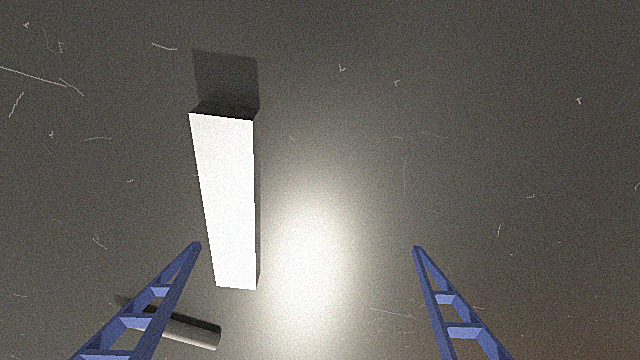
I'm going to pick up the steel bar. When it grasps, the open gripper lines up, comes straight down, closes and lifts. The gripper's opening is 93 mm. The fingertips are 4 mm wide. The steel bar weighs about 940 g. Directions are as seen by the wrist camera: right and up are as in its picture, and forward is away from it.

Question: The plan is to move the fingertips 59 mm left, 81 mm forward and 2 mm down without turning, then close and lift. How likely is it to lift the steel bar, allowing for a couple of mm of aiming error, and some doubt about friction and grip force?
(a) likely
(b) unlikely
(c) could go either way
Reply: c

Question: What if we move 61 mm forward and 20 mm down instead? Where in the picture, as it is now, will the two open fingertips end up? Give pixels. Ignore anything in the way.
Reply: [240, 253] and [380, 256]

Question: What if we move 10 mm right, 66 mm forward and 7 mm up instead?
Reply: [258, 212] and [394, 214]

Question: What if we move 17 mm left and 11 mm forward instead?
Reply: [175, 239] and [368, 242]

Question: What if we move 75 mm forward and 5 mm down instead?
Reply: [246, 227] and [376, 229]
